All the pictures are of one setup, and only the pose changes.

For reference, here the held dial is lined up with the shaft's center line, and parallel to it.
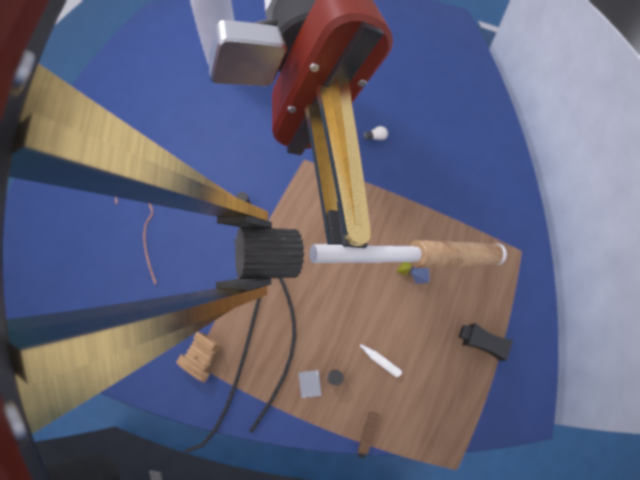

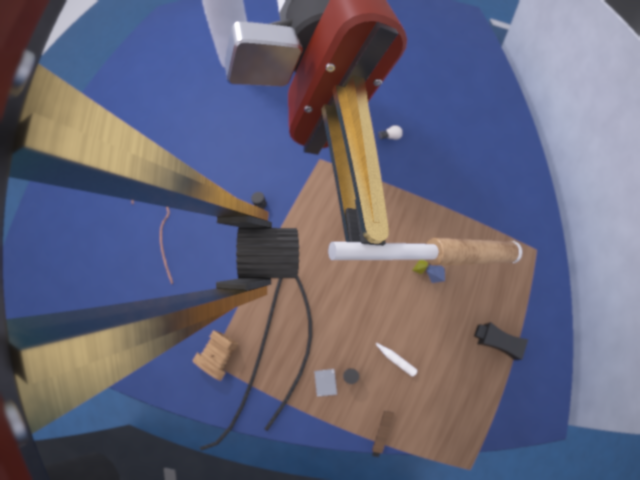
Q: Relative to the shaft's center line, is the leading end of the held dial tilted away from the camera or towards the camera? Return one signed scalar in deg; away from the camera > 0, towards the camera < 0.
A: -12
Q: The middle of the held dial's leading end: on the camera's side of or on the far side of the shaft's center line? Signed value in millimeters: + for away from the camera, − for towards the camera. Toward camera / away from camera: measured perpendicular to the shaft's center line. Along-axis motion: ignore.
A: -2.5
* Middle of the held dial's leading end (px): x=296, y=253

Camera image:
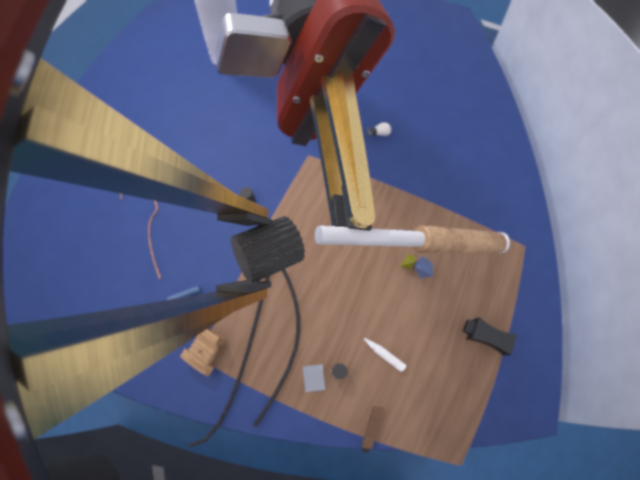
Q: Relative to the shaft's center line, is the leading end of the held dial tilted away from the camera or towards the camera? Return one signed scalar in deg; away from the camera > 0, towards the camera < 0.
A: 4
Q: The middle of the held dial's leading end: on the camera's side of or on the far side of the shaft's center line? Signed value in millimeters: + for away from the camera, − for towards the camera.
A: -0.2
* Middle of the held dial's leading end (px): x=292, y=238

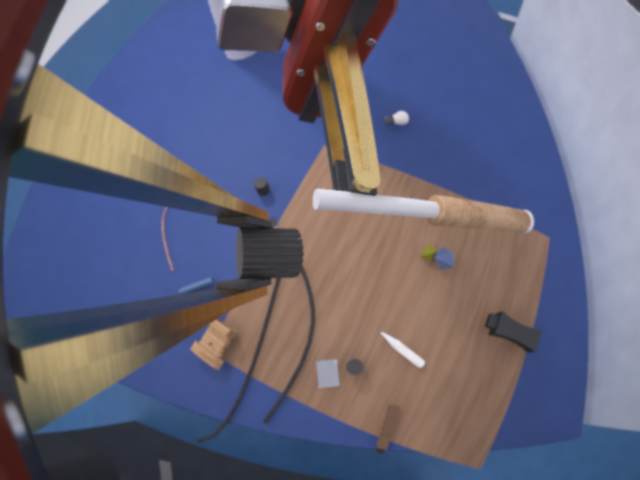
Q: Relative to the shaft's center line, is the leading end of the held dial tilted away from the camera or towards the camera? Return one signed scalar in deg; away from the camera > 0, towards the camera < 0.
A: 3
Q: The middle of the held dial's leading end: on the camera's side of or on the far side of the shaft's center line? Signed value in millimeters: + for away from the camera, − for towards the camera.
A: 9.3
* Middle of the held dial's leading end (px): x=295, y=253

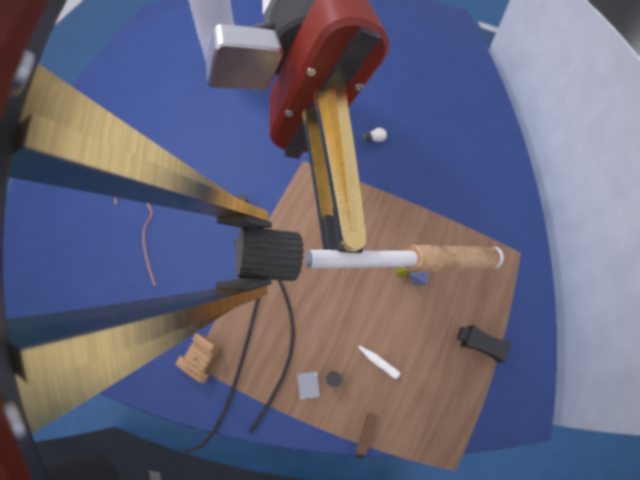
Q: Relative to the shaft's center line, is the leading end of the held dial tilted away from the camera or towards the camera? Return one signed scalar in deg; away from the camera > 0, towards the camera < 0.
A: -3
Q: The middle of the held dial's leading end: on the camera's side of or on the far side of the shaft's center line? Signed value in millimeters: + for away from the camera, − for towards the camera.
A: -2.5
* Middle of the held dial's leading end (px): x=295, y=256

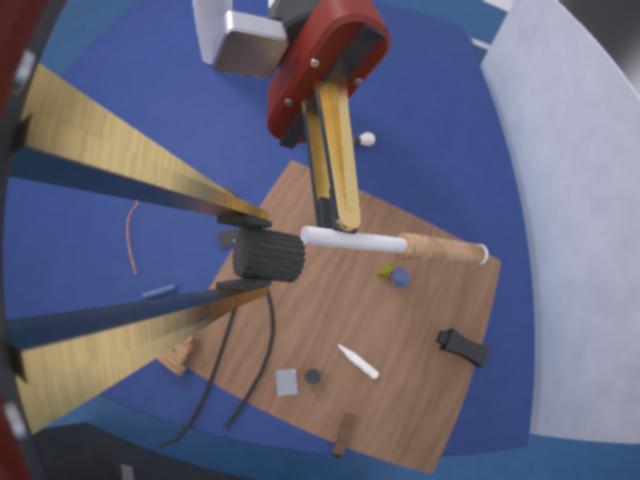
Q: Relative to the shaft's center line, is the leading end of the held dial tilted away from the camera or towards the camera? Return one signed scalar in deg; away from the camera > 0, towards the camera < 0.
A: 5
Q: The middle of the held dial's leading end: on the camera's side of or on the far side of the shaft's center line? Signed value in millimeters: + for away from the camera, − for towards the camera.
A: -1.8
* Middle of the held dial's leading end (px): x=292, y=258

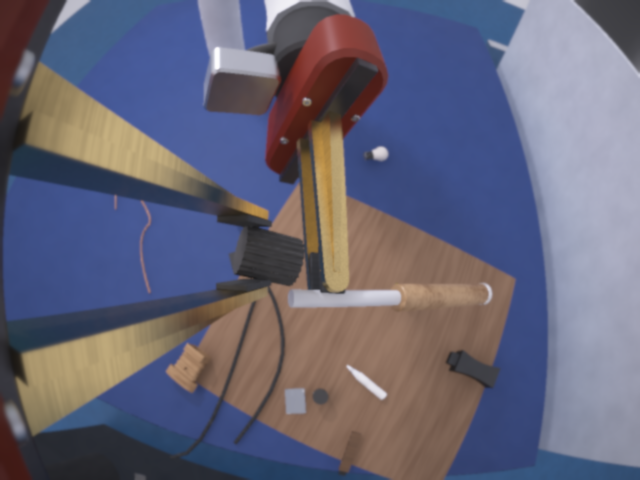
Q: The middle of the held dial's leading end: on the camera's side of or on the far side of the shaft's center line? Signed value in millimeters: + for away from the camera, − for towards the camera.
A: -7.5
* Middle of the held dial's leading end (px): x=293, y=262

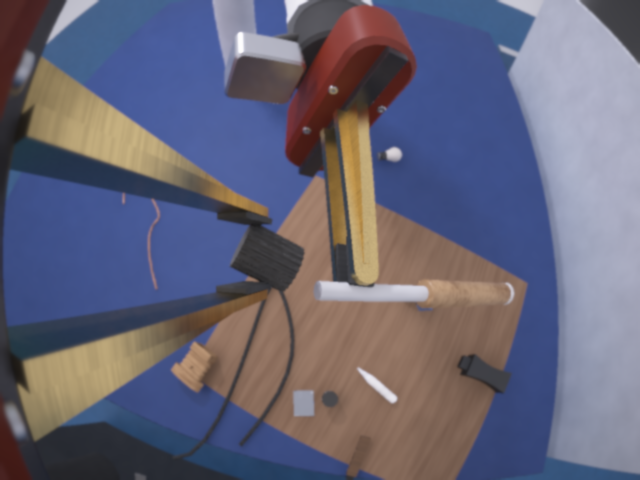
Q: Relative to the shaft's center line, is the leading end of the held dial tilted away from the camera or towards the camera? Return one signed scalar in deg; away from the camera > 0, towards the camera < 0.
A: -3
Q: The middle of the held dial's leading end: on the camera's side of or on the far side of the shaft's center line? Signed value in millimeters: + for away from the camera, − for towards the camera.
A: 3.4
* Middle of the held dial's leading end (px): x=291, y=269
